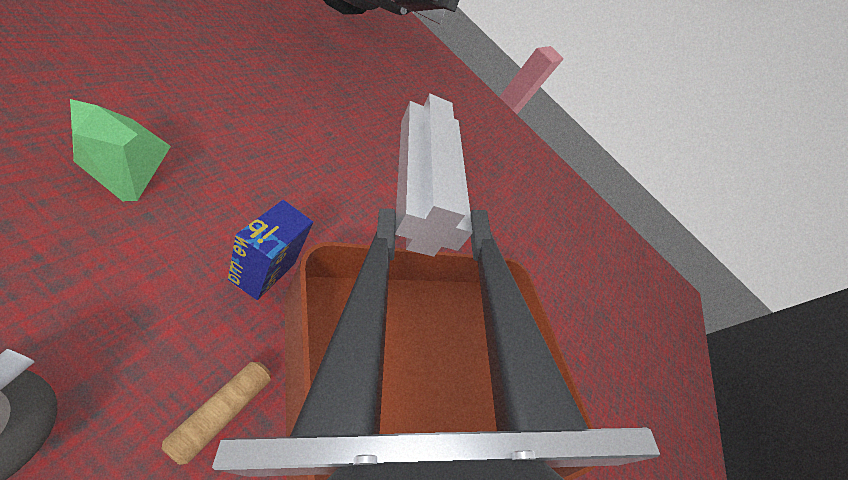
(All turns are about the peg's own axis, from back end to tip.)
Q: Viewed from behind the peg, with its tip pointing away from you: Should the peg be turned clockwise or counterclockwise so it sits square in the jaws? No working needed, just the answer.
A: Counterclockwise

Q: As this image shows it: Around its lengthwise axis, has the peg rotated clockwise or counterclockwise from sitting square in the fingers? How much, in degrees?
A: Clockwise, 22°

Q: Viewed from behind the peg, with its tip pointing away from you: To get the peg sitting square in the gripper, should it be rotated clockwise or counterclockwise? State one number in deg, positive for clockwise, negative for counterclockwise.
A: -22
